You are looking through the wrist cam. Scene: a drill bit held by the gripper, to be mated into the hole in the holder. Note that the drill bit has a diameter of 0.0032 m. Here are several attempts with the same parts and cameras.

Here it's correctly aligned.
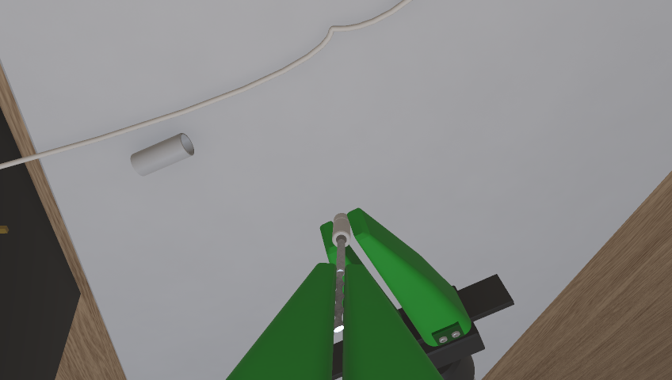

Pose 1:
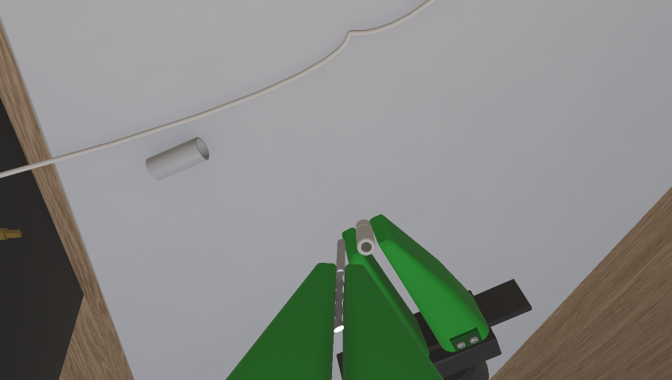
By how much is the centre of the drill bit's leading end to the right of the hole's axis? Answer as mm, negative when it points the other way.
-10
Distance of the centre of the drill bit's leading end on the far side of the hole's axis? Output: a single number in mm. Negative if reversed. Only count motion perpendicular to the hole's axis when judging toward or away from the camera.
-3
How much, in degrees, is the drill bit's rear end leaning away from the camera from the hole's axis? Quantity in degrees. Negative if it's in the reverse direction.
0

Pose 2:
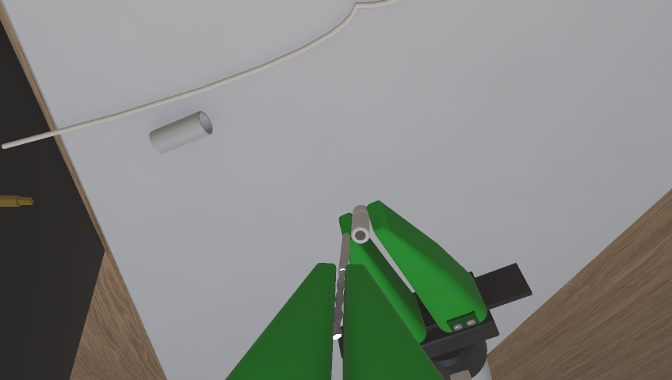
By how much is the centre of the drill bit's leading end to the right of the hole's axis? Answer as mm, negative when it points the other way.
-6
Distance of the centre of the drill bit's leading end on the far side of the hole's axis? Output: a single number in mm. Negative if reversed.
0
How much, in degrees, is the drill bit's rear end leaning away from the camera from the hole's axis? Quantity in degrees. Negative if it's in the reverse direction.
0

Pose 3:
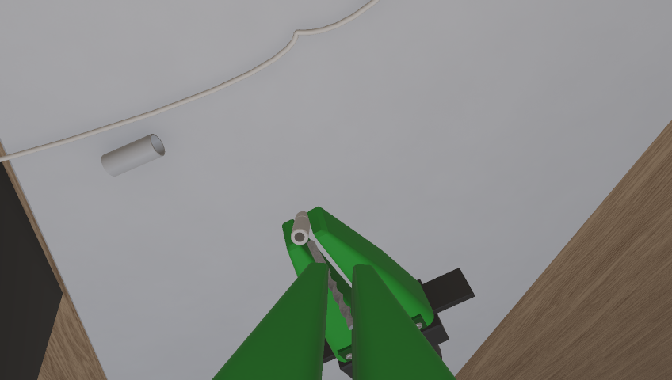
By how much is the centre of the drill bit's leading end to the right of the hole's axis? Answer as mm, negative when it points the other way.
5
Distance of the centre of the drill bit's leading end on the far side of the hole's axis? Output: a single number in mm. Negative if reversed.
-3
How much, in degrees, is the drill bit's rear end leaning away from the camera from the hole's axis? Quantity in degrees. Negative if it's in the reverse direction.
-3

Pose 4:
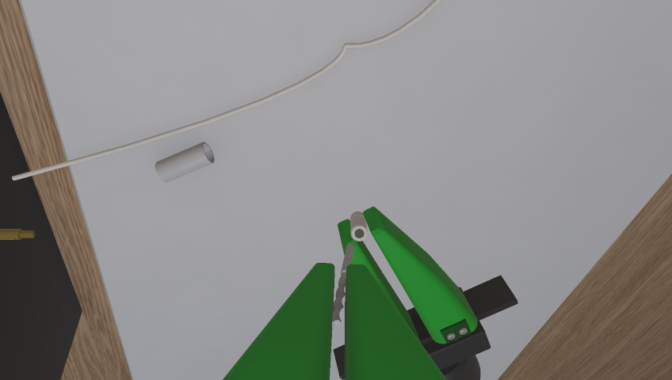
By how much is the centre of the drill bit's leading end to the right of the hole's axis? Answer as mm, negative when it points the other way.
-4
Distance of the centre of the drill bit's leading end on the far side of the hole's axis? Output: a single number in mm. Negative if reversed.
-1
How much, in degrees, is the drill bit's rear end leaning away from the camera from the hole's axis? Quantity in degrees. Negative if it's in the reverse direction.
-1
